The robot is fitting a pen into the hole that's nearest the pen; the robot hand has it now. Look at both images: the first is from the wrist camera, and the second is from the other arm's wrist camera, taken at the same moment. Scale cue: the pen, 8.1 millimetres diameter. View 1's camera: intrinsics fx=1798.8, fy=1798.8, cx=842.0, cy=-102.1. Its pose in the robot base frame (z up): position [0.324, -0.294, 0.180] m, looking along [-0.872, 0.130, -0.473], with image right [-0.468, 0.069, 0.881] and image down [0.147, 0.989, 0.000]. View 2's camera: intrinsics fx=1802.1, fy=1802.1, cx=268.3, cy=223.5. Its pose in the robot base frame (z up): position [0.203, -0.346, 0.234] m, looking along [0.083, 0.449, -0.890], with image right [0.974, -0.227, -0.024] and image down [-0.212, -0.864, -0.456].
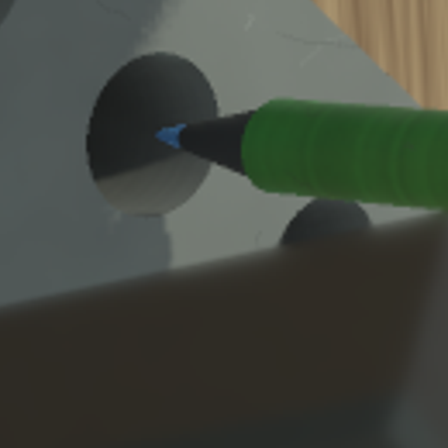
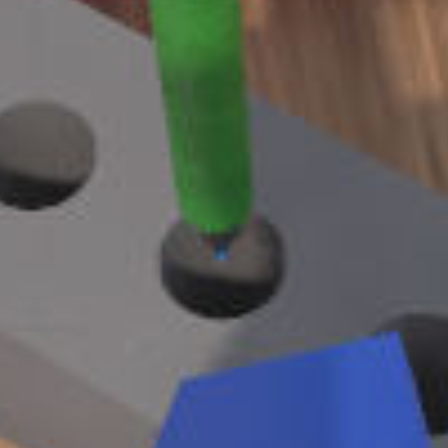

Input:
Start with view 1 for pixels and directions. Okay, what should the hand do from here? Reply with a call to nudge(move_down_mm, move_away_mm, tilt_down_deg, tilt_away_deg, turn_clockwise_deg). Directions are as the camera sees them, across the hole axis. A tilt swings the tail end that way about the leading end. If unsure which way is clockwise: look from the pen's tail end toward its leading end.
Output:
nudge(0.0, 0.0, 0, 0, 0)
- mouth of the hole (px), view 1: (155, 134)
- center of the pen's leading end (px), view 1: (160, 135)
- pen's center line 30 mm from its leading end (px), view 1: (416, 157)
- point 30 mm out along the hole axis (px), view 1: (411, 157)
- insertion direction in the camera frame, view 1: [-0.88, 0.00, 0.47]
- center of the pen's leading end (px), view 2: (222, 258)
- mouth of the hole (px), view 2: (222, 260)
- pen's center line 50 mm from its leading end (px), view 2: (196, 13)
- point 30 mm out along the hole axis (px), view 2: (208, 128)
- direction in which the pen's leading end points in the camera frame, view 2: [0.02, 0.46, 0.89]
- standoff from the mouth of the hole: 0.6 mm
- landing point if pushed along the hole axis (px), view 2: (222, 260)
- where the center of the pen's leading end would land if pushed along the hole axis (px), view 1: (155, 134)
